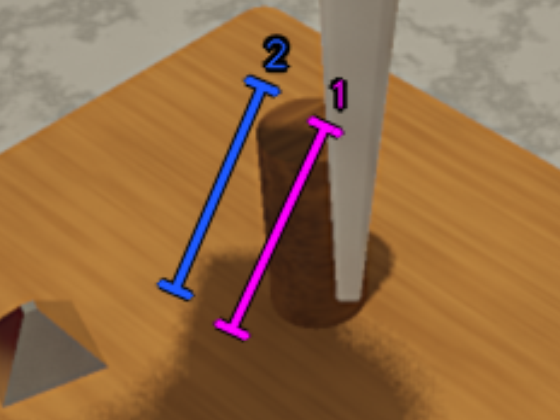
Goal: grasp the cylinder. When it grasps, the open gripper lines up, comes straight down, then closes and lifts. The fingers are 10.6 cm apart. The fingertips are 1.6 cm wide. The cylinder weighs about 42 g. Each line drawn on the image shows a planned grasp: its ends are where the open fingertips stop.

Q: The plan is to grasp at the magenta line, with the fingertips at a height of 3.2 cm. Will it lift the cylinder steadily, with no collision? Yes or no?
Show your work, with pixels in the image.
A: Open fingertips: [231, 329] and [325, 126]
Way in: clear.
The fingers overlap it by 4.3 cm from their tips.
Width at the pads: 3.2 cm
Once gripped, the pads press on it about 15° from head-on.
Weight: about 42 g
Center of mass: [314, 214], 1.2 cm horizontally from the middle of where it's gripped
The pads can hold that.
Answer: Yes
